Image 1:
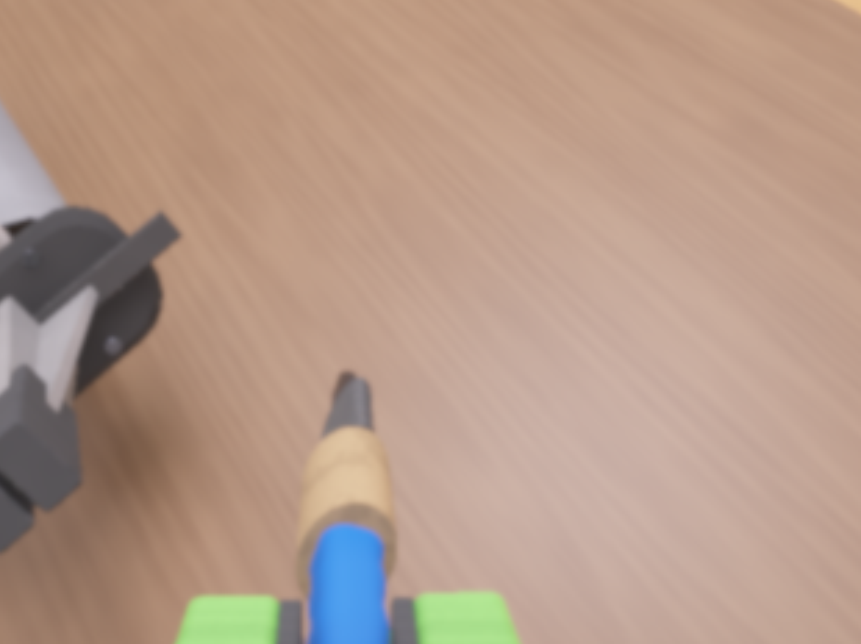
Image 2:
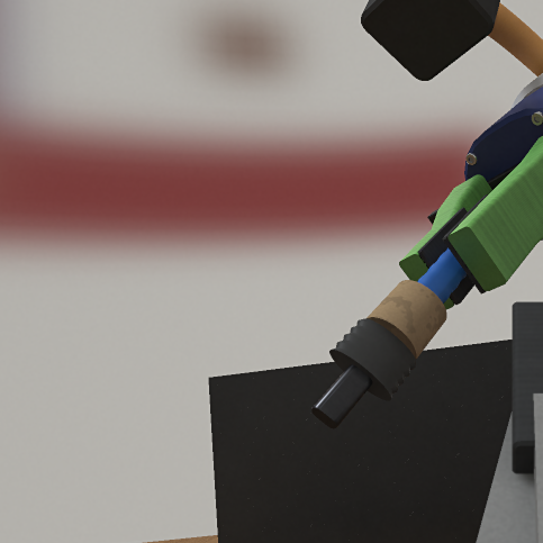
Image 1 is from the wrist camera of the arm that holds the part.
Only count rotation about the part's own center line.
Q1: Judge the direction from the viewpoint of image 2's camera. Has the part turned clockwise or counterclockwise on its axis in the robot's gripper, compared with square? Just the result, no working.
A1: Counterclockwise

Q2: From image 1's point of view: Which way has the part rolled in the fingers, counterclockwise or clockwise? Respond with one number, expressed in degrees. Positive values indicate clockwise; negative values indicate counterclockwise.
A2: 17

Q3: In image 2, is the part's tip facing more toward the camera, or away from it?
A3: Toward

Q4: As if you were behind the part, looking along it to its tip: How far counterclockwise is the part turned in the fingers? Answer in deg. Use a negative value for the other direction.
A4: -17
